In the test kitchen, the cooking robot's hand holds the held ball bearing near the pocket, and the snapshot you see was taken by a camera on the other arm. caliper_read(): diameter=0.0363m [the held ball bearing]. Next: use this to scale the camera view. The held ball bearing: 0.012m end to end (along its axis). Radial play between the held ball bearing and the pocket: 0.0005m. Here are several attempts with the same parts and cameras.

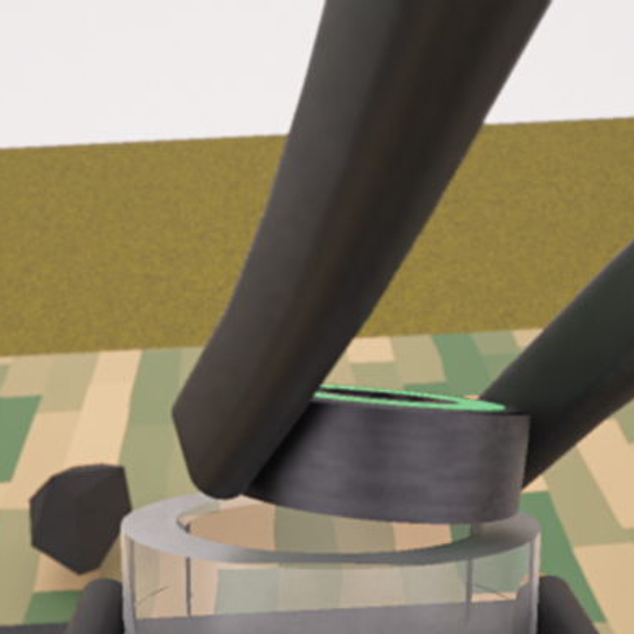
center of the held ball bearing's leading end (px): (366, 490)

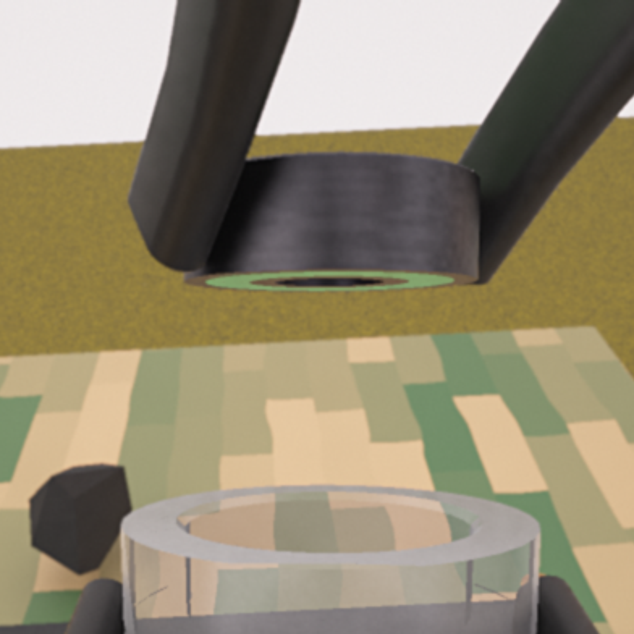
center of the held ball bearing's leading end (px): (329, 282)

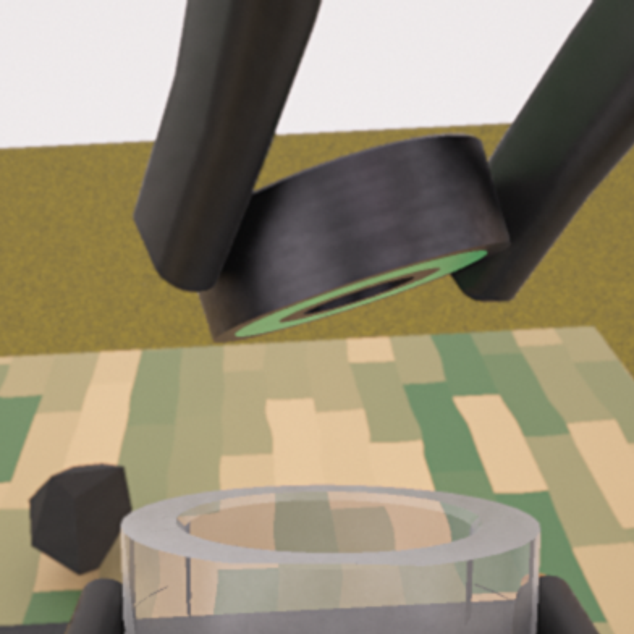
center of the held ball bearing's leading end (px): (358, 296)

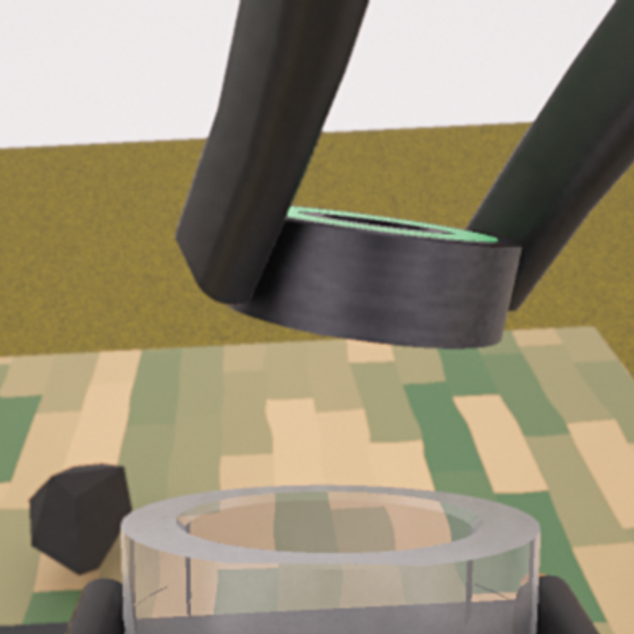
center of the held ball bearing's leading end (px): (361, 315)

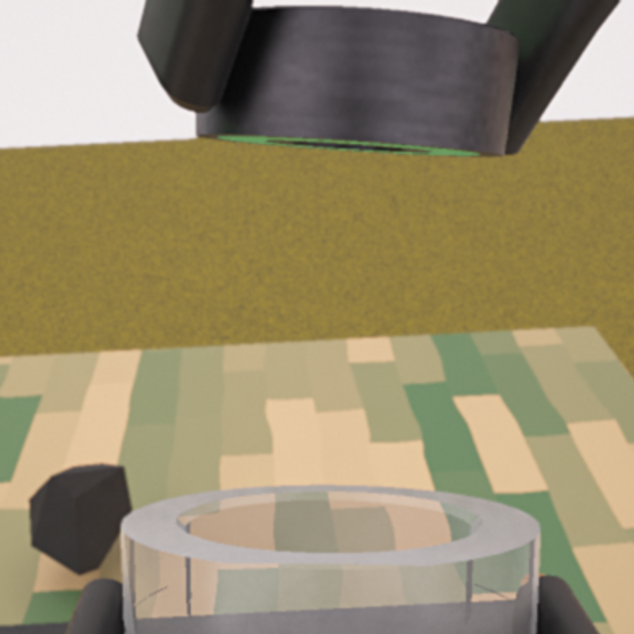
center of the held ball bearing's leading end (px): (347, 146)

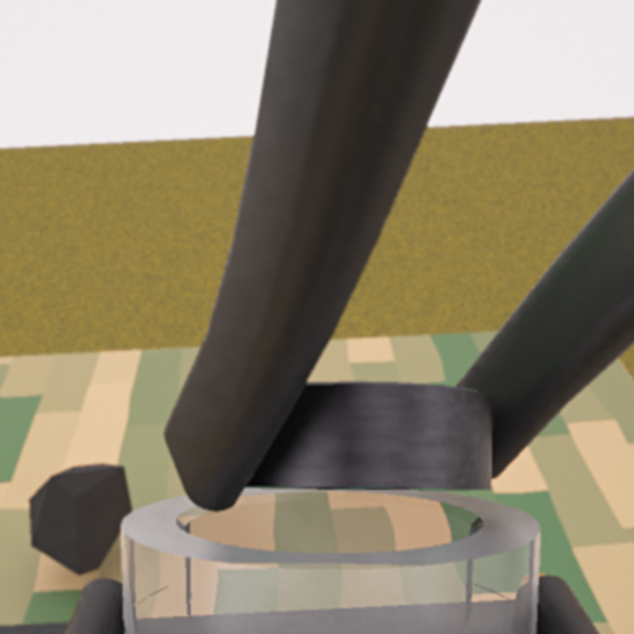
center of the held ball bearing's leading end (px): (349, 488)

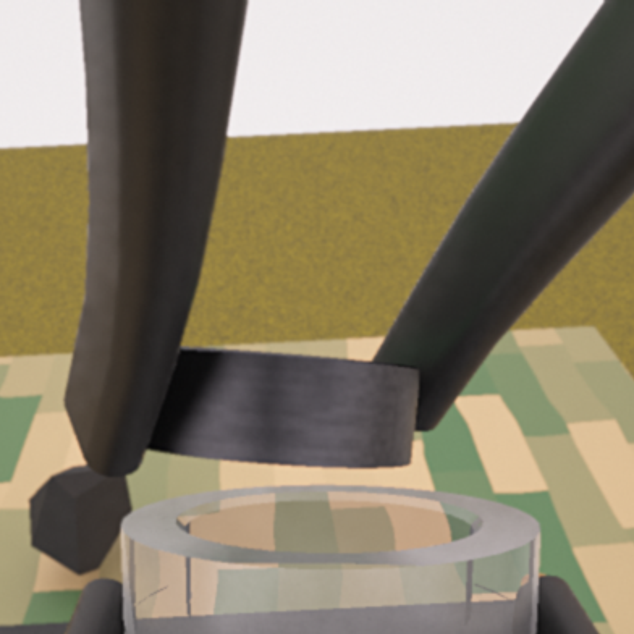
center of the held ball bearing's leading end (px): (267, 450)

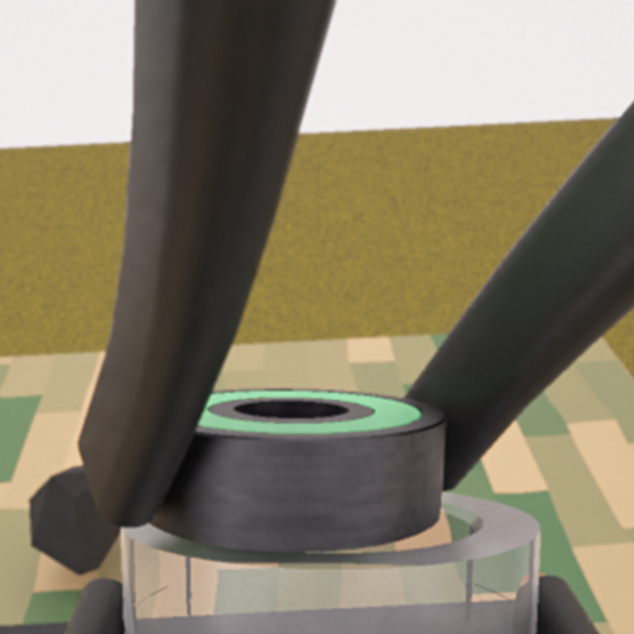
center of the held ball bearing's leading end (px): (289, 504)
